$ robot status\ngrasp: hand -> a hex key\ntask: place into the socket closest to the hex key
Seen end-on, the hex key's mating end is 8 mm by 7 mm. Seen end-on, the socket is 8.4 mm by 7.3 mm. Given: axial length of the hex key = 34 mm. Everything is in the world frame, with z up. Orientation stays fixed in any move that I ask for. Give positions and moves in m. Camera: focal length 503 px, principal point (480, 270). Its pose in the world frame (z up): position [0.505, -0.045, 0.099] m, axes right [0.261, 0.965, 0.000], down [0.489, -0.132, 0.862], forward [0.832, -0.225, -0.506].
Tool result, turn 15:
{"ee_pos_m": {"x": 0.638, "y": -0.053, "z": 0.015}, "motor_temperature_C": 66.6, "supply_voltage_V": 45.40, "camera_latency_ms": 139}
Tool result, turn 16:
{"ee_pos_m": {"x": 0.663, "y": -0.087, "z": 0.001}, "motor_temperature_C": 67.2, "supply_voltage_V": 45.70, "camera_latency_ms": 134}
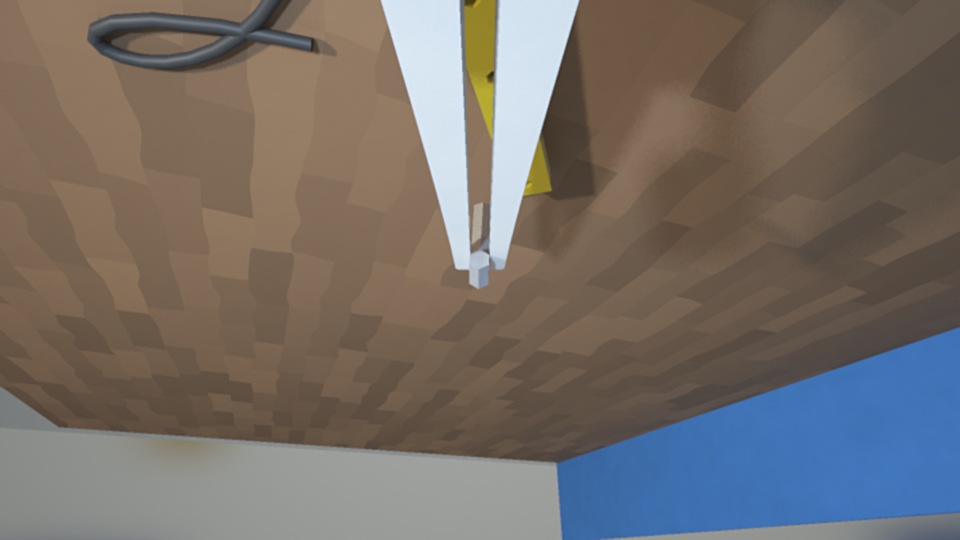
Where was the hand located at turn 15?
{"x": 0.638, "y": -0.053, "z": 0.015}
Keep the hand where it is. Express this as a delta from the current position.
{"x": 0.000, "y": 0.000, "z": 0.000}
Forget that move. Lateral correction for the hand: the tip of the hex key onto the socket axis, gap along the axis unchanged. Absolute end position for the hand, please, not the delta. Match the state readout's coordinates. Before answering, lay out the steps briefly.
Now at {"x": 0.663, "y": -0.087, "z": 0.001}
Move by {"x": 0.004, "y": 0.005, "z": 0.000}
x: 0.663 + 0.004 = 0.667
y: -0.087 + 0.005 = -0.082
z: 0.001 + 0.000 = 0.001
So: {"x": 0.667, "y": -0.082, "z": 0.001}
